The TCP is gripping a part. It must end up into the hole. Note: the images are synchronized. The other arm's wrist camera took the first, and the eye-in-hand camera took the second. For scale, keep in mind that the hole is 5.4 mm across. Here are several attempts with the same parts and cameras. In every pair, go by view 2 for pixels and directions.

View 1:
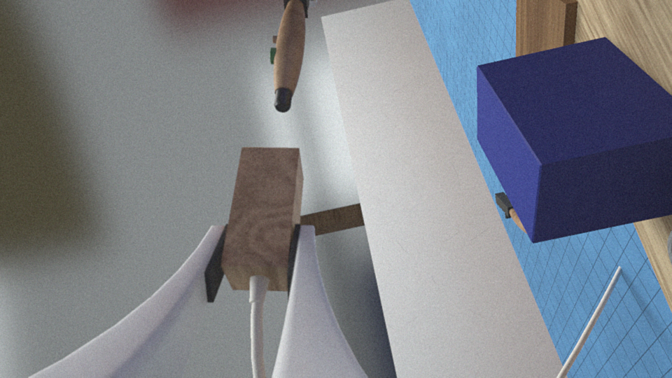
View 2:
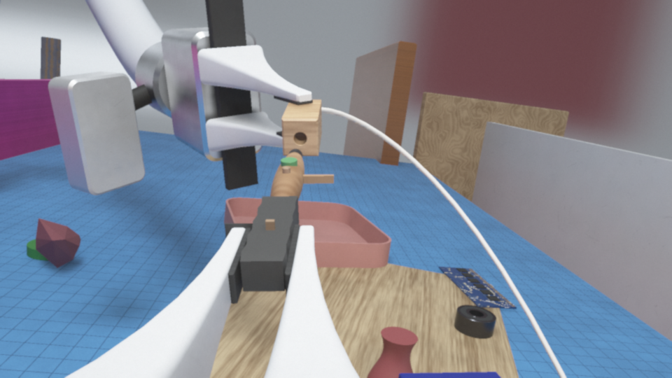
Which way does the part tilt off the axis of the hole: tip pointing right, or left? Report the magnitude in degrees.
0.0°

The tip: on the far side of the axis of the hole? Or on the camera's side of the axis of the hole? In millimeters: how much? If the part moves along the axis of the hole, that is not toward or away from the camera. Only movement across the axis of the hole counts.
0 mm

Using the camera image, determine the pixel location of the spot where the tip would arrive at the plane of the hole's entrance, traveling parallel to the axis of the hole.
(300, 138)

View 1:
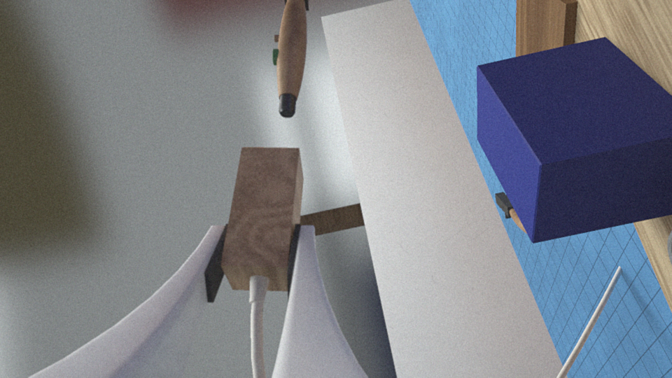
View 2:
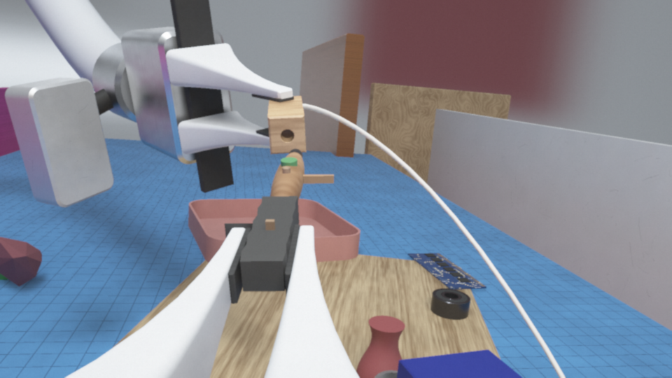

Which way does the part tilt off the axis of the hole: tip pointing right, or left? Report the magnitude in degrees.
Right, 6.5°

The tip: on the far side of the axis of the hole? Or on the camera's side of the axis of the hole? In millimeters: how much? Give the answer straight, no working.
Far side, 1 mm

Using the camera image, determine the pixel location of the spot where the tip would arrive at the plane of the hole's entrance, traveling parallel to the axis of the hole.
(294, 138)

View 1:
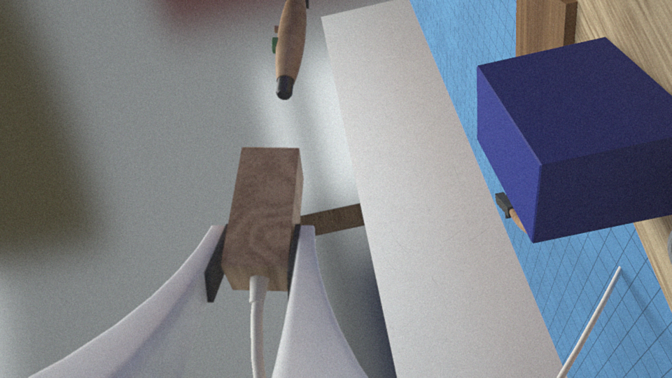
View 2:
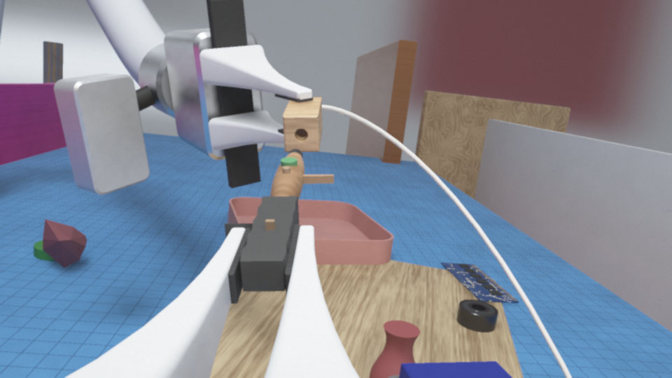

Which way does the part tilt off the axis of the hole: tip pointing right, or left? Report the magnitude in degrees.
0.0°

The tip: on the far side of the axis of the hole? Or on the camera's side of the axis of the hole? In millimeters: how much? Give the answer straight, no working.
0 mm

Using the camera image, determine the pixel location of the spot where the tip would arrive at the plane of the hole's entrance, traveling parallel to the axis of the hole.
(301, 135)
